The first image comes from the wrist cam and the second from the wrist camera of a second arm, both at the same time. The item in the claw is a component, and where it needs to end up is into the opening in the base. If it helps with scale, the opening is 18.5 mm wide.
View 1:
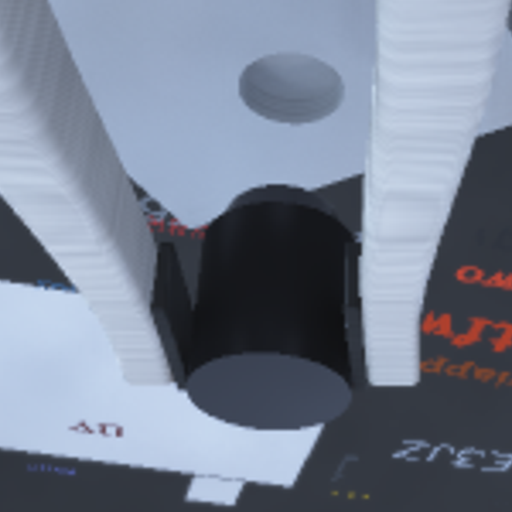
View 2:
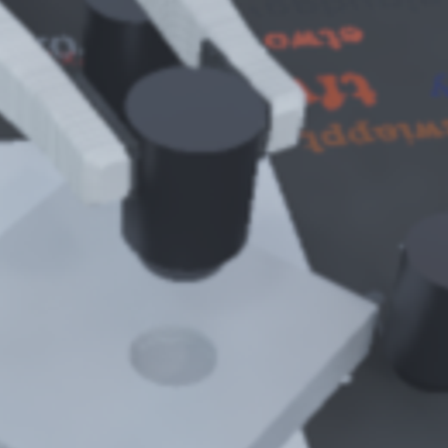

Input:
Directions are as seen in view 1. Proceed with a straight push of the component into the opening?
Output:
Yes. It's lined up and straight, so guide it straight in.
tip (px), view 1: (281,216)
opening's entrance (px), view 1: (291,89)
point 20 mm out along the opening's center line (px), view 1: (284,181)
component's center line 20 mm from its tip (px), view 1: (273,323)
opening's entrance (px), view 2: (173,354)
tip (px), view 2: (182,252)
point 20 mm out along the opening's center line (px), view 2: (179,280)
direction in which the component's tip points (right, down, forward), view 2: [-0.03, 0.59, 0.81]
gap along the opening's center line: 27.2 mm
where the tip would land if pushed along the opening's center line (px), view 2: (173,354)
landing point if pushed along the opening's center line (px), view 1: (291,89)

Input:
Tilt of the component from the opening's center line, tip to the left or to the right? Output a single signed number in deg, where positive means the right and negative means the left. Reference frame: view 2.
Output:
0
